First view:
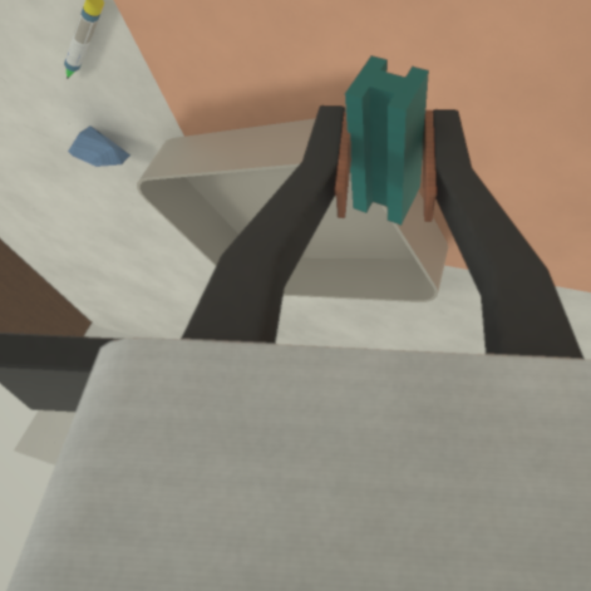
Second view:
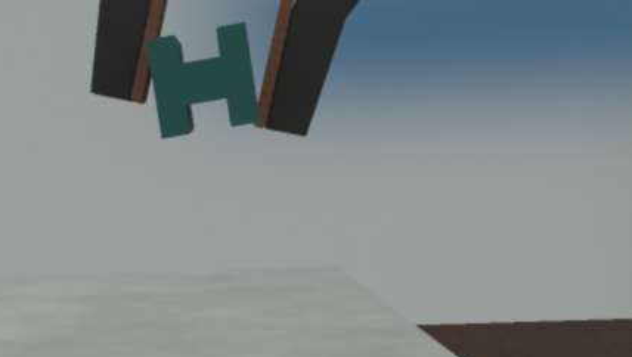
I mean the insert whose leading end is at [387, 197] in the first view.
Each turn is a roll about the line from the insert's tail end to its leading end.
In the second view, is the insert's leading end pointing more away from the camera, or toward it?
Toward

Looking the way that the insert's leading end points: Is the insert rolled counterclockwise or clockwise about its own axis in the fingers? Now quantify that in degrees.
21 degrees clockwise

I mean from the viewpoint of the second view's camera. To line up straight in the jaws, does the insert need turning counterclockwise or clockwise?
Clockwise
